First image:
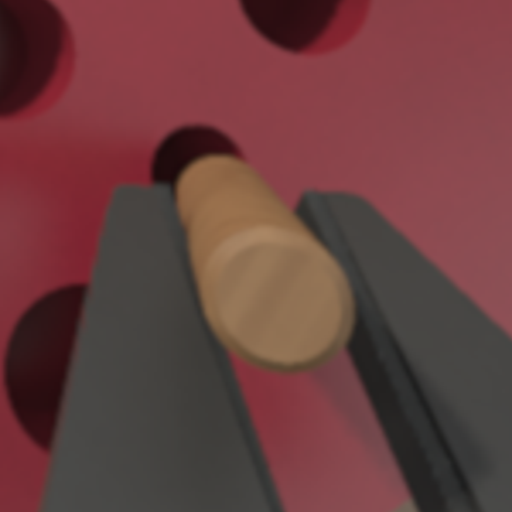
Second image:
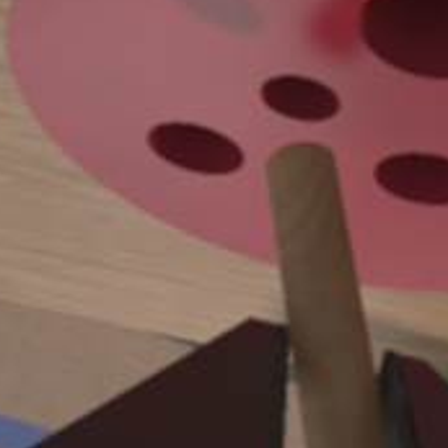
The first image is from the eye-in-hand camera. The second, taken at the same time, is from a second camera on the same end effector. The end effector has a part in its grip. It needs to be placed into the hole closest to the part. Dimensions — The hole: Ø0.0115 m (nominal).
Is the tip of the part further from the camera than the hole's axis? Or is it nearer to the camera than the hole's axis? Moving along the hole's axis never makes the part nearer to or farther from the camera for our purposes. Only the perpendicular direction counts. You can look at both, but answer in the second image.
nearer
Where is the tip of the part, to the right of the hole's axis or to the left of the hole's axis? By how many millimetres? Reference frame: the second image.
right, 2 mm
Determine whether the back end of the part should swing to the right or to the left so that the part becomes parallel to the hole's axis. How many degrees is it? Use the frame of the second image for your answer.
left, 19 deg
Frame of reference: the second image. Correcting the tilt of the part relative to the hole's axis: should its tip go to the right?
yes
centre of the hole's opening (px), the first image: (200, 175)
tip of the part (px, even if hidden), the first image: (223, 200)
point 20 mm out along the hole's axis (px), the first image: (282, 198)
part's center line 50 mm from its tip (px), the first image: (273, 294)
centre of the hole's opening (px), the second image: (299, 99)
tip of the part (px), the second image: (299, 155)
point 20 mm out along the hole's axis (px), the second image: (269, 228)
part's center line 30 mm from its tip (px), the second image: (336, 385)
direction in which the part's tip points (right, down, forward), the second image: [-0.14, -0.85, 0.50]
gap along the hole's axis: 10 mm
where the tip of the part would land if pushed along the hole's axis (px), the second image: (312, 95)
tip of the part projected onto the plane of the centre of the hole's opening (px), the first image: (187, 189)
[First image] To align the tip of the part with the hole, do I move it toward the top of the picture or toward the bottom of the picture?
up
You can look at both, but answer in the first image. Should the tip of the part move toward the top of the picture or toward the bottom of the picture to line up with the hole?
up
